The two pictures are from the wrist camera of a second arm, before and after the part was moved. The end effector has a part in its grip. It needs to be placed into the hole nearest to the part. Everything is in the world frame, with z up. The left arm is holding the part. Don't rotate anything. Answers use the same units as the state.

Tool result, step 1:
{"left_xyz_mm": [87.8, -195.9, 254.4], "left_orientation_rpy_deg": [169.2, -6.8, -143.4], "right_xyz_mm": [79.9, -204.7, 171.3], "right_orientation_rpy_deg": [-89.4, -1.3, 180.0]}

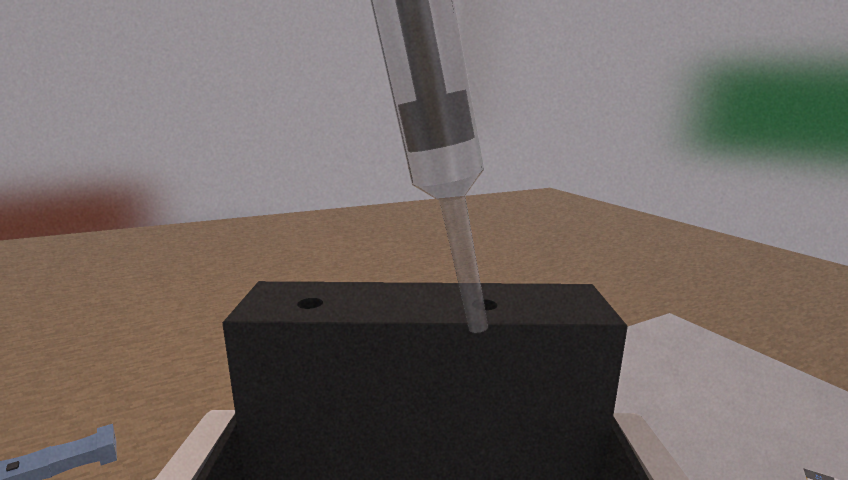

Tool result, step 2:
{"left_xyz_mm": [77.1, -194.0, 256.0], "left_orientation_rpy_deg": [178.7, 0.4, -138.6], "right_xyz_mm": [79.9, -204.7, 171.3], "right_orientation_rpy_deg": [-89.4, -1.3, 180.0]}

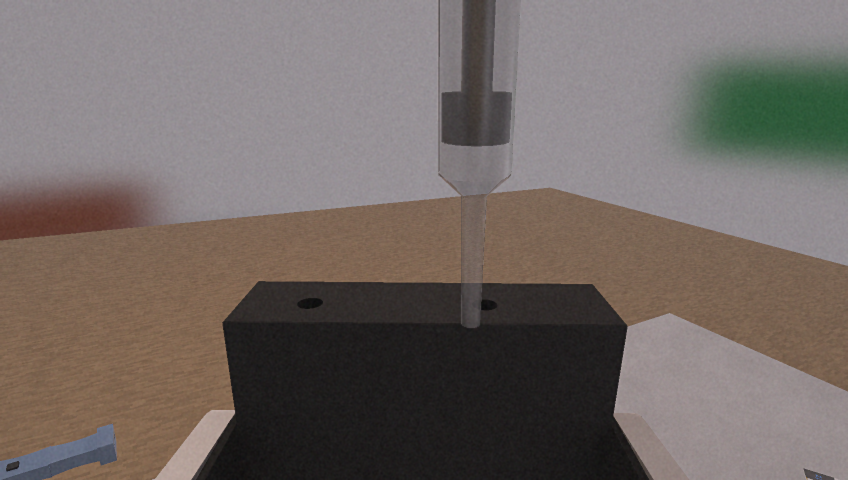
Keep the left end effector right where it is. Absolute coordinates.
[77.1, -194.0, 256.0]
